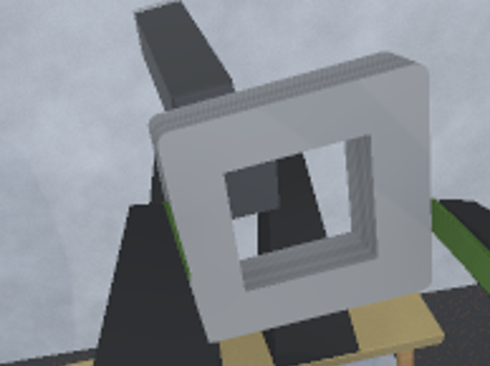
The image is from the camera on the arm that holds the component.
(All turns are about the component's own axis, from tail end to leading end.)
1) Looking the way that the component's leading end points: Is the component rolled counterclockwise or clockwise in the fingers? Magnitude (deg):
15° counterclockwise
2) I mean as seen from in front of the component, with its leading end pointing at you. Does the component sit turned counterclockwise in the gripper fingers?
no
